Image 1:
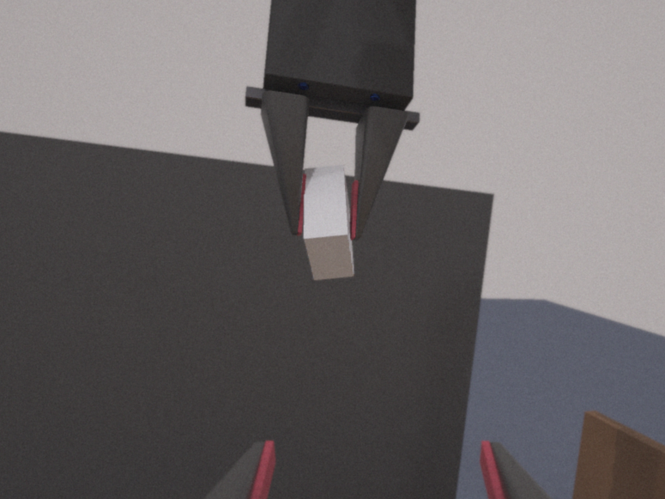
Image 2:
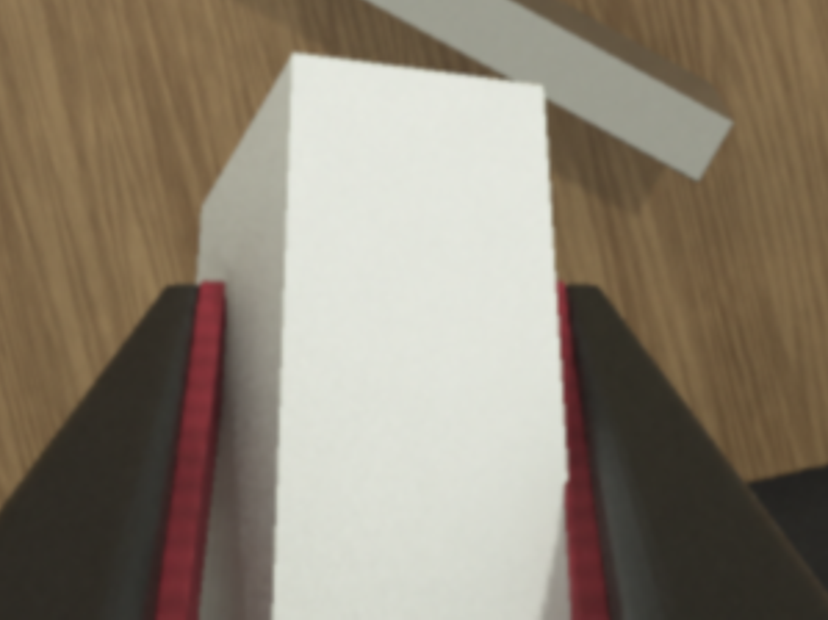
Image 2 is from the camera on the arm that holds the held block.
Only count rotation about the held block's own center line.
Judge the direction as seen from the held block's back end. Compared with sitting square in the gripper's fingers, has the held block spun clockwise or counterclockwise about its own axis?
clockwise

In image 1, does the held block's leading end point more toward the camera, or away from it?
toward

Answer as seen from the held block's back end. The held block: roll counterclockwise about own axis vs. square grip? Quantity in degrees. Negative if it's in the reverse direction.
-17

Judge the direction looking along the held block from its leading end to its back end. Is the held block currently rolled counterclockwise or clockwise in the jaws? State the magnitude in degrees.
counterclockwise, 17°
